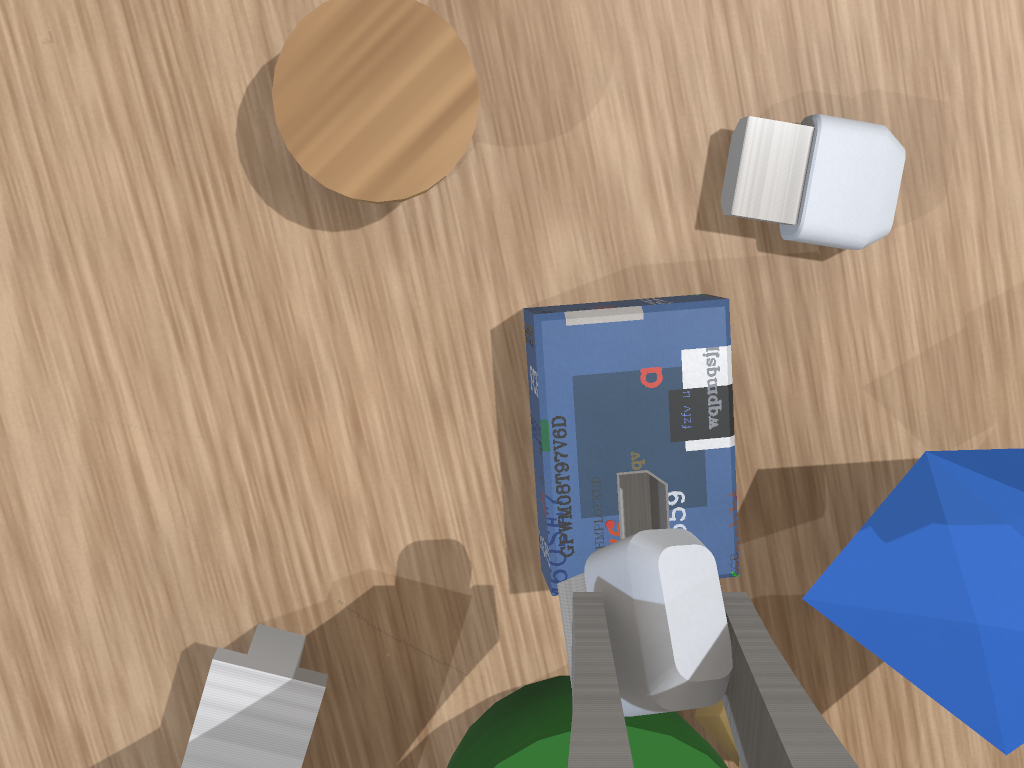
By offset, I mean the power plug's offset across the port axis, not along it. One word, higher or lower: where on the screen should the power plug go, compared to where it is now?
higher
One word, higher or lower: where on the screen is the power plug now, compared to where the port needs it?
lower
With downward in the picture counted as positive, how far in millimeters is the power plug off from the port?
+11.7 mm
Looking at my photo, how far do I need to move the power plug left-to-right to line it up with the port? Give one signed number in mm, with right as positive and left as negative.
+20.6 mm
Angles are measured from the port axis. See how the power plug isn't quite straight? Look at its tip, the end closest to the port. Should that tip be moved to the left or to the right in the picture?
Right
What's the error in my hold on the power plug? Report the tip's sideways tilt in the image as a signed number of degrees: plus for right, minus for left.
-17°
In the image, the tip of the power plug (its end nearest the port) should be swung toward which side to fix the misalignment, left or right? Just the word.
right
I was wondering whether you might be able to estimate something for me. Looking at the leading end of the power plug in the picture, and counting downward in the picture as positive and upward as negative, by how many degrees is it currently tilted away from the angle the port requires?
+27°
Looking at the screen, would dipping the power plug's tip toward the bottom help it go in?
No
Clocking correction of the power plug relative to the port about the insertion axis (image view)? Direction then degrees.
CCW 4 deg
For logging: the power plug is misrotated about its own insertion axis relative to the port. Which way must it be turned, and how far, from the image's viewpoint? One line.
counterclockwise 4 degrees
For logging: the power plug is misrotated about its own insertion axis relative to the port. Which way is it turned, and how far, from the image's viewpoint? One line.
clockwise 4 degrees
